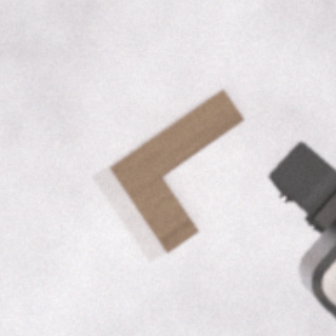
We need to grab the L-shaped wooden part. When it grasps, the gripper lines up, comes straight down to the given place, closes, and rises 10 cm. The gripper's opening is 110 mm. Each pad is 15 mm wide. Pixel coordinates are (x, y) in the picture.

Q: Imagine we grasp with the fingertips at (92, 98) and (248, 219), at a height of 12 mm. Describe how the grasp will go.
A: A finger catches its edge, and pushes it aside.
